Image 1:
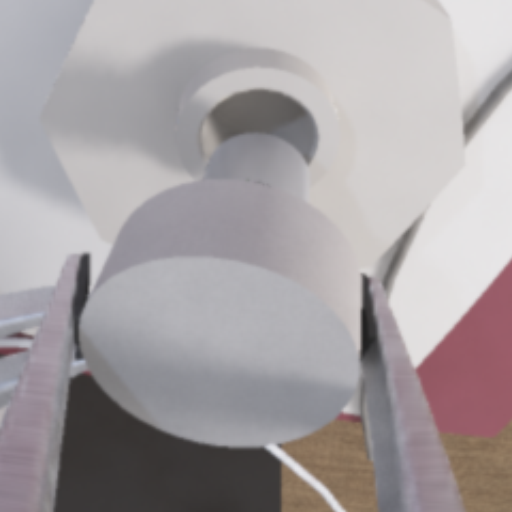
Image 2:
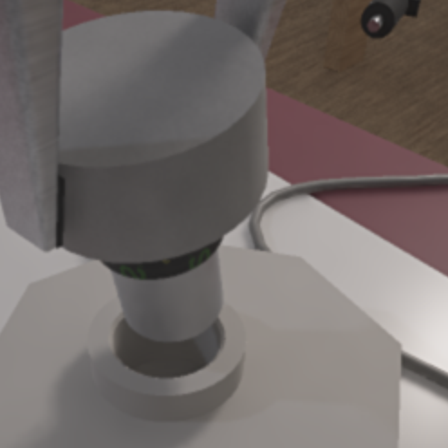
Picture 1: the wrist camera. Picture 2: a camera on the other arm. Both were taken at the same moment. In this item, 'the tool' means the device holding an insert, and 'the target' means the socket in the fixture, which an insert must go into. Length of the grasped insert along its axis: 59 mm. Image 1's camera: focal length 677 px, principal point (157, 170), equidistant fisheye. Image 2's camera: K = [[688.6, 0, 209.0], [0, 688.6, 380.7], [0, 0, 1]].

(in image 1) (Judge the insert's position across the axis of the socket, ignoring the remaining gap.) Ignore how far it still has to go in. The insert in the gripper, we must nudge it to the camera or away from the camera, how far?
To the camera, 2.2 mm.
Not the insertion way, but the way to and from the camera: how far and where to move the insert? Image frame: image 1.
2.2 mm closer to the camera
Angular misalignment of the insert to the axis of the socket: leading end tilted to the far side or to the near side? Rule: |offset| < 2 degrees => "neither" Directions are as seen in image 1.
far side
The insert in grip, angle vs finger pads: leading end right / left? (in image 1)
right
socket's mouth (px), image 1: (258, 140)
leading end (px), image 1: (258, 176)
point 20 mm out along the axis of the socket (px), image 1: (260, 191)
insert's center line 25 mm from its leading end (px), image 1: (244, 242)
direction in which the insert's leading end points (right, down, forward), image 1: [0.24, -0.54, 0.81]
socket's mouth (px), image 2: (167, 335)
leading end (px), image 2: (173, 304)
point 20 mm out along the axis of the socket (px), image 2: (165, 274)
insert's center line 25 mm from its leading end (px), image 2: (157, 226)
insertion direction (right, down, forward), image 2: [-0.03, 0.66, 0.75]
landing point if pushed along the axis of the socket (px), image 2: (174, 338)
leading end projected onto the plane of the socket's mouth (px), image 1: (257, 147)
